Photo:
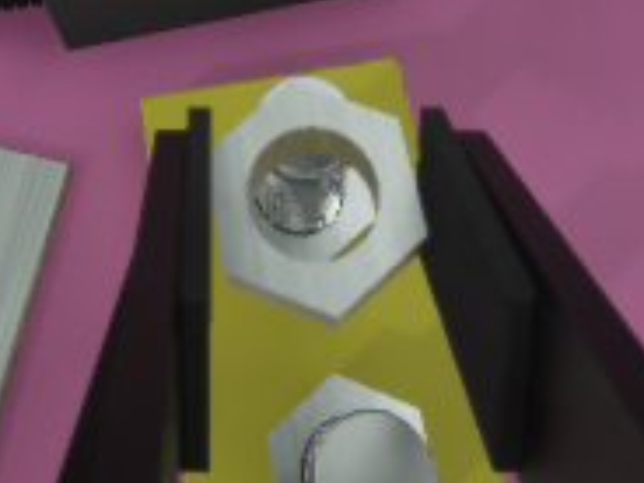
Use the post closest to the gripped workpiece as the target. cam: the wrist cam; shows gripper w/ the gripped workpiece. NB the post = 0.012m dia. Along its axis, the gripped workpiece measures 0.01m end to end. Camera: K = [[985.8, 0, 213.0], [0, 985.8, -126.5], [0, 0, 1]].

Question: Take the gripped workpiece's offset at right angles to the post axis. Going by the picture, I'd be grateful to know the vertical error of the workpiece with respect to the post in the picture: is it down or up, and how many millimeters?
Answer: Down, 11 mm
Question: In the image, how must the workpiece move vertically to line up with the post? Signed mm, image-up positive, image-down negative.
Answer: +11 mm
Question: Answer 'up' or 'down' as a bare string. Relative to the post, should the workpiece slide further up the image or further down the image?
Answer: up
